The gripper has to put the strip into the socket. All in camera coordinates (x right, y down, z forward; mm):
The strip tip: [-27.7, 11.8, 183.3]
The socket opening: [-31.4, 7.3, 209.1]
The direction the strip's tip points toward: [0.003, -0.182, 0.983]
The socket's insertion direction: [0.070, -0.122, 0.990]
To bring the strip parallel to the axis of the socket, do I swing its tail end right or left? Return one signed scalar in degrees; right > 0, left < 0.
-4
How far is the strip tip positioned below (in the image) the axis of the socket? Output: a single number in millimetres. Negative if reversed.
1
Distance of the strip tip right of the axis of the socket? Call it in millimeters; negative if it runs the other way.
6
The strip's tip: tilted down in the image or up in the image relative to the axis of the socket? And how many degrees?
3° up
